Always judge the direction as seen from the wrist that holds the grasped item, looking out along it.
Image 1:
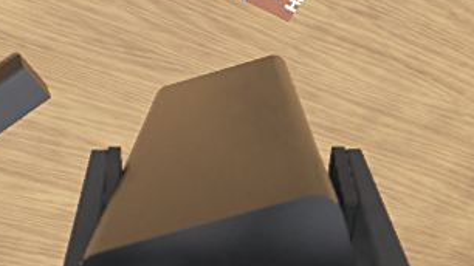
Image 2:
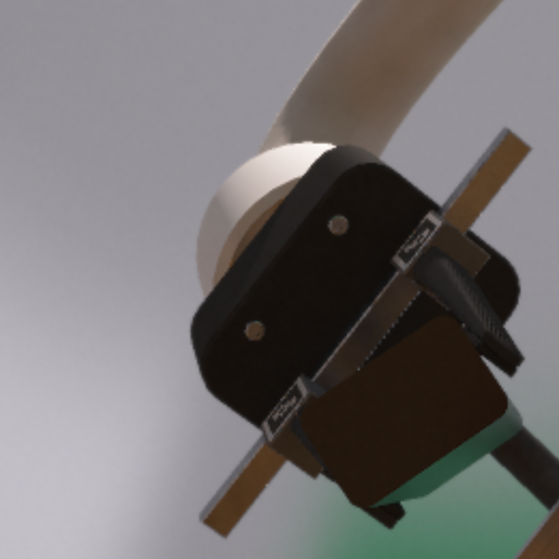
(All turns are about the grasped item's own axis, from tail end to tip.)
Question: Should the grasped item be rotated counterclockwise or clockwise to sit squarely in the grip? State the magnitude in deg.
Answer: clockwise, 17°

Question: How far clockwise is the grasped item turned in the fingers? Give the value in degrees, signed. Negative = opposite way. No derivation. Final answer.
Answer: -17
